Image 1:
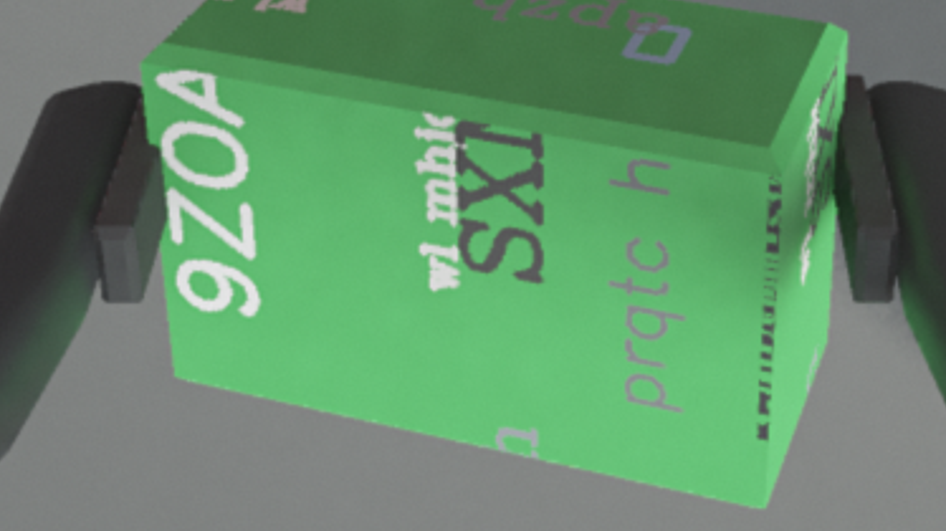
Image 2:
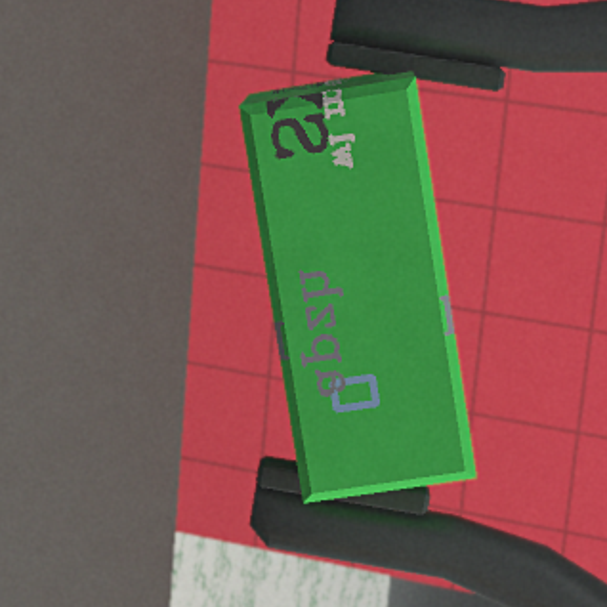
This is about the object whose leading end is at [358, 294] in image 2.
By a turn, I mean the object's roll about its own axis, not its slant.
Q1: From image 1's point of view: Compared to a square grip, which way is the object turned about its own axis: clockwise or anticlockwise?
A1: Clockwise

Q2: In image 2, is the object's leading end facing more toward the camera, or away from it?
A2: Toward
